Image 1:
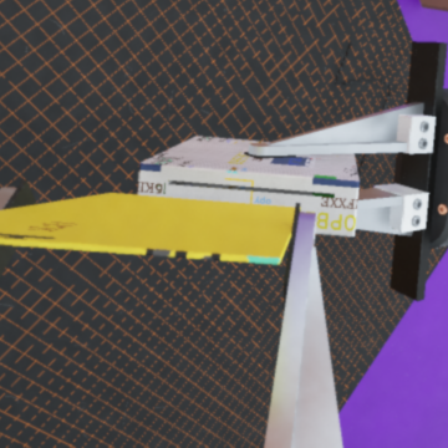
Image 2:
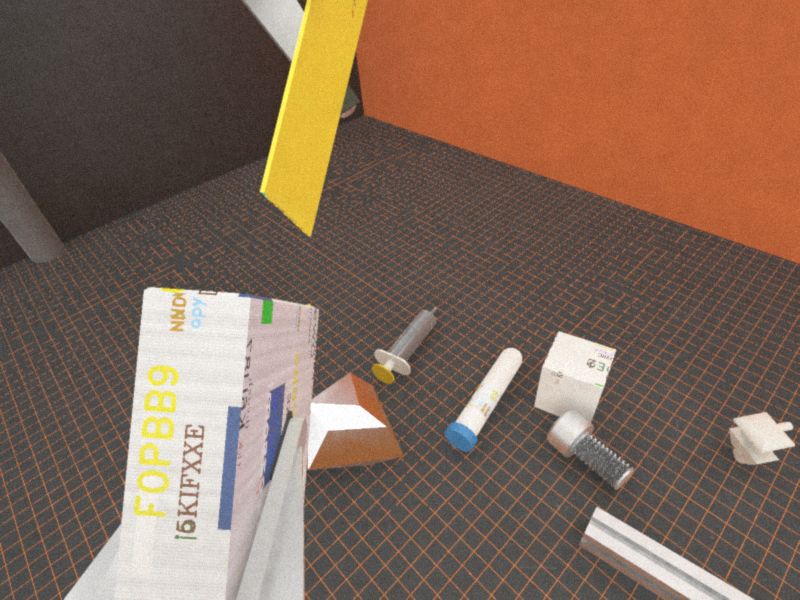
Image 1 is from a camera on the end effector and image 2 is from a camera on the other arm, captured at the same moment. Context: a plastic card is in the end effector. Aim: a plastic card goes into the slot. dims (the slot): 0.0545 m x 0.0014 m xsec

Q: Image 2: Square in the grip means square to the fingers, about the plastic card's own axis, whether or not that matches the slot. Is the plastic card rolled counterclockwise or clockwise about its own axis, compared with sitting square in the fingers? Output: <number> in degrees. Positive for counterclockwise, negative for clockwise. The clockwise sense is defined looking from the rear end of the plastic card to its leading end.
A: +0.2

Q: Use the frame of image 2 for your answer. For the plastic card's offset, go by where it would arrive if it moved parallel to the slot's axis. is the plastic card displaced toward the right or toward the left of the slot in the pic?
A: toward the right

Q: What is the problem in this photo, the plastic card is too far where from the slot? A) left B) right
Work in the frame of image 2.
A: B

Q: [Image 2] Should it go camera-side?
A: Yes.

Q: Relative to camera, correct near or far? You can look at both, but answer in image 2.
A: Near

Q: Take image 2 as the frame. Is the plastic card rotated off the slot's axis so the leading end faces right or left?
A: left

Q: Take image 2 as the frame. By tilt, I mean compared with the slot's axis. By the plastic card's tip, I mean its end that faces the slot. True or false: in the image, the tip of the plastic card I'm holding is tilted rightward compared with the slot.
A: False

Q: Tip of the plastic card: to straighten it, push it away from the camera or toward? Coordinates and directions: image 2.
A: Toward

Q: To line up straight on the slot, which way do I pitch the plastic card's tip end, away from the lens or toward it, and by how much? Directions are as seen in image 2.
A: Toward the lens, 3.1°
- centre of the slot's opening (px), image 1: (251, 189)
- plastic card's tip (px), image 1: (207, 201)
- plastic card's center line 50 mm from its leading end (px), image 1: (157, 220)
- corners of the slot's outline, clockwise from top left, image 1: (170, 180), (332, 193), (331, 197), (170, 184)
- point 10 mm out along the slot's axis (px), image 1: (246, 195)
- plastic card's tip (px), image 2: (290, 219)
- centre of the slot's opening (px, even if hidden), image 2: (273, 301)
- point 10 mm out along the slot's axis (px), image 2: (276, 261)
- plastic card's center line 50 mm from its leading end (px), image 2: (333, 45)
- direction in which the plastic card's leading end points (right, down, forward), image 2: [-0.23, 0.97, -0.04]
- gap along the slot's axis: 23 mm
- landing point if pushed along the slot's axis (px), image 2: (283, 302)
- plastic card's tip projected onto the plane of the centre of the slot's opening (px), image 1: (223, 185)
